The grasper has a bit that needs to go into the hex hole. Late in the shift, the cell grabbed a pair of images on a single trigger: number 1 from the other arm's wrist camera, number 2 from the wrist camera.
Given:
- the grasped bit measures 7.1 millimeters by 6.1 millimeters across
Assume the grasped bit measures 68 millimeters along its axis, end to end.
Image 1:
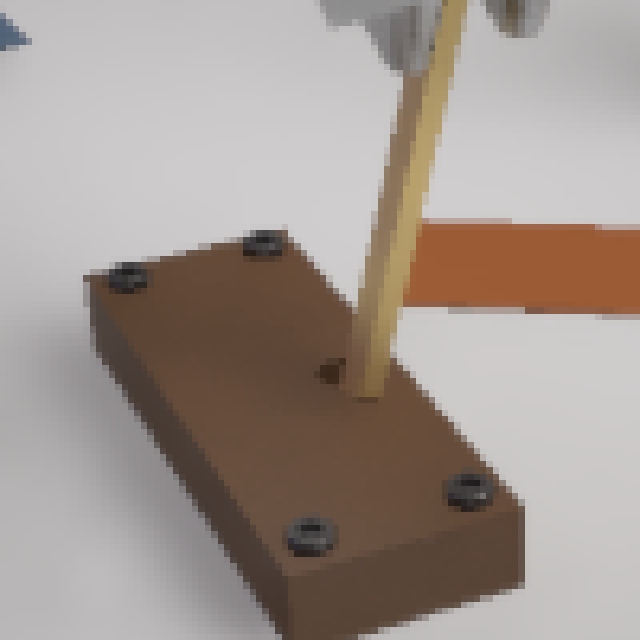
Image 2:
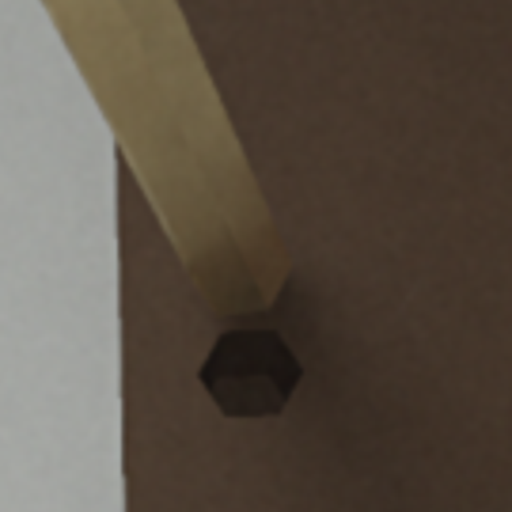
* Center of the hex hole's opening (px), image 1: (340, 372)
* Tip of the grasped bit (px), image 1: (361, 389)
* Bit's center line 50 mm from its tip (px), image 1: (433, 53)
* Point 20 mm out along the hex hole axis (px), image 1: (333, 250)
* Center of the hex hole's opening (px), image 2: (250, 373)
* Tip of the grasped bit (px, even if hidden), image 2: (242, 274)
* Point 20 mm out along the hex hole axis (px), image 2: (266, 247)
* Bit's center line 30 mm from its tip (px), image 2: (139, 64)
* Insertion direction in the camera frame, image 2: [0.10, 0.23, 0.97]
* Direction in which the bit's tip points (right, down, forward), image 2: [0.33, 0.23, 0.91]
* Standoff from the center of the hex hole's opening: 0.9 mm
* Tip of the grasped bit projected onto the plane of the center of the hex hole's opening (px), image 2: (242, 279)
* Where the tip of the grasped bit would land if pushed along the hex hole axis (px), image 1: (361, 395)
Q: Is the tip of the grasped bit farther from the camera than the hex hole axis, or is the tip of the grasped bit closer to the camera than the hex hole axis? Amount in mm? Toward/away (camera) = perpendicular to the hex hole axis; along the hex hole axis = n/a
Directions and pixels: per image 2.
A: Farther, 6.8 mm
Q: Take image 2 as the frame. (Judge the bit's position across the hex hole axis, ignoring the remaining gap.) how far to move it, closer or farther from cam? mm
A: closer, 6.8 mm
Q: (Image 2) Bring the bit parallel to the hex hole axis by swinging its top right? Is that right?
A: Yes
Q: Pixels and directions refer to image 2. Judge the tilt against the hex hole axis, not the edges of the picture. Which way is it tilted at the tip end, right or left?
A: right
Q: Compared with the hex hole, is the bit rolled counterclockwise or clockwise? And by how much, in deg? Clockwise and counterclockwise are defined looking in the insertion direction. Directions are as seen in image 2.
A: 0°
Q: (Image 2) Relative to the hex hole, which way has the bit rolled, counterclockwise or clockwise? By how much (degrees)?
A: 0°
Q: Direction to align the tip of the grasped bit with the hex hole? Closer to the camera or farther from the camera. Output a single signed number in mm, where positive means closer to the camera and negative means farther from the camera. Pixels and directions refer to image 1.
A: -6.3
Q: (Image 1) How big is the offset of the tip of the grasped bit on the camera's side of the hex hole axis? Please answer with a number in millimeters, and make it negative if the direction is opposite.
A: 6.3
